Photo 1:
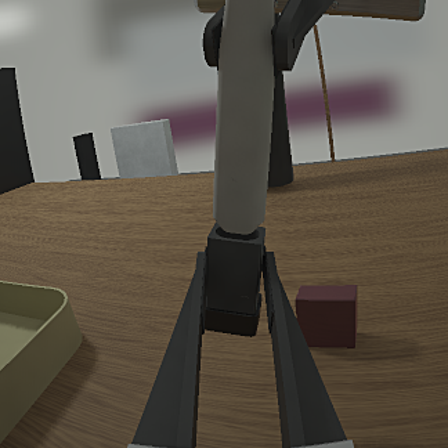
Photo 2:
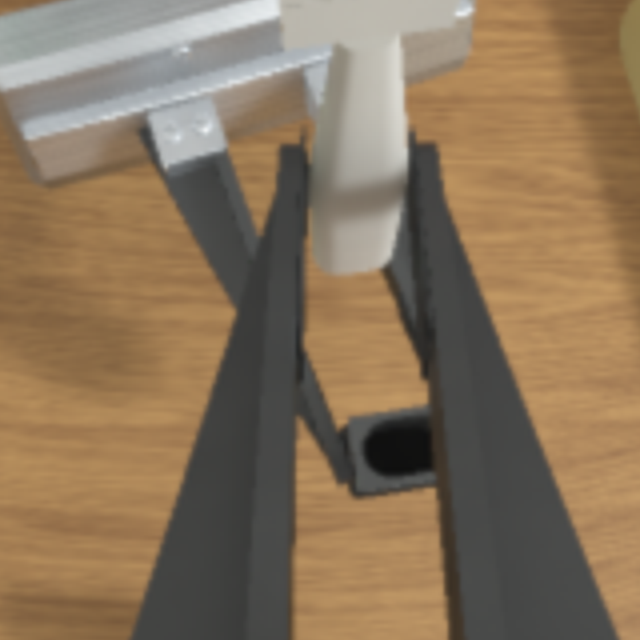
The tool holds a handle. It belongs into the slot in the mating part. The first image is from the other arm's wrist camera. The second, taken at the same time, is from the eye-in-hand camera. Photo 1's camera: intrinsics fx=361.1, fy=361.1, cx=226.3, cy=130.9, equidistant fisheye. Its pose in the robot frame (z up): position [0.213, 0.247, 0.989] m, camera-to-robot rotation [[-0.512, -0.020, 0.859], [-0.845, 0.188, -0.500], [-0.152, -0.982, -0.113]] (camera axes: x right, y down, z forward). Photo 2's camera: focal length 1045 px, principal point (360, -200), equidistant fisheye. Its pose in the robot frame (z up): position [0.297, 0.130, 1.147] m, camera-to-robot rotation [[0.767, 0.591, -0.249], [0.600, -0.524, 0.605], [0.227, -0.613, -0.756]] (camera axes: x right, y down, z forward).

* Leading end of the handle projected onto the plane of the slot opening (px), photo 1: (234, 285)
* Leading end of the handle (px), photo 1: (237, 229)
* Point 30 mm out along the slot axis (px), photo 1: (241, 164)
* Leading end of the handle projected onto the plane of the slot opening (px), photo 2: (350, 276)
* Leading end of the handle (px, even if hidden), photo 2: (352, 254)
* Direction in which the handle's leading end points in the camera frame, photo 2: [-0.02, 0.62, 0.78]
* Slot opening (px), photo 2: (407, 446)

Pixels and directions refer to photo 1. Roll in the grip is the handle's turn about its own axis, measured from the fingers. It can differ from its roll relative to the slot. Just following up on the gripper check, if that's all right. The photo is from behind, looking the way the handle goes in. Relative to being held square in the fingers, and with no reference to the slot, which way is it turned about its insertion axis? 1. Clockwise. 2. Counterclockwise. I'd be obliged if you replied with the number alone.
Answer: 2

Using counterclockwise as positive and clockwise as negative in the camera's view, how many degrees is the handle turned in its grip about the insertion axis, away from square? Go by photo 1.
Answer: +8°
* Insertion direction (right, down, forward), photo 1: [-0.04, 0.98, 0.18]
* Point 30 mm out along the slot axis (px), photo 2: (418, 437)

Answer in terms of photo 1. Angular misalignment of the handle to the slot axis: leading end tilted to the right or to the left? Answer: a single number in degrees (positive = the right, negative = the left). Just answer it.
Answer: 0
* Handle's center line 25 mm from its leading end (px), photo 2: (354, 221)

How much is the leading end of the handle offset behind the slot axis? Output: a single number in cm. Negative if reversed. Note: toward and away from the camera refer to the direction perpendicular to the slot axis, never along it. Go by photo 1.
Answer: -3.92
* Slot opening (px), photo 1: (237, 232)

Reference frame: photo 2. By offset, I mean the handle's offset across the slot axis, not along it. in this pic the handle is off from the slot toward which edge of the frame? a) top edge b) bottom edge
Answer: a

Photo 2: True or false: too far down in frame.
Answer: False
